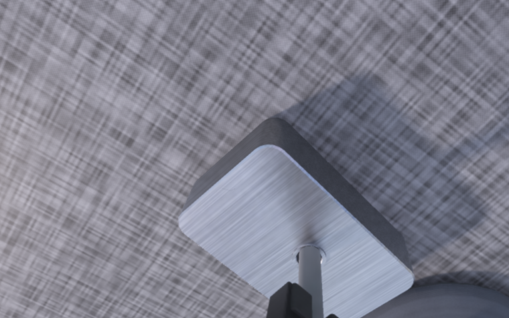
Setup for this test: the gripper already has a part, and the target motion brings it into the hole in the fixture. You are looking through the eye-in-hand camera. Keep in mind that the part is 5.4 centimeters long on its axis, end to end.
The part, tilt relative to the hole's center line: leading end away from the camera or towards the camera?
Away
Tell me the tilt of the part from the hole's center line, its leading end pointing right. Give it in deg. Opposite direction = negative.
-1
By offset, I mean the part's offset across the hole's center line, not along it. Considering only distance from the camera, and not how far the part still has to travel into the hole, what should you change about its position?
Move it farther from the camera
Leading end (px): (309, 255)
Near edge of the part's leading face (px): (309, 245)
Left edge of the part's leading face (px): (299, 254)
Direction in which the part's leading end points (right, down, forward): [0.01, -0.38, 0.93]
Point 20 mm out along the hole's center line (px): (308, 290)
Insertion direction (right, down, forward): [0.03, -0.50, 0.86]
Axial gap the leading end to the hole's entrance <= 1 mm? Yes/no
Yes
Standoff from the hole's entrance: 0.8 mm
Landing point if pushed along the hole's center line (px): (309, 253)
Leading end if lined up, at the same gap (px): (309, 260)
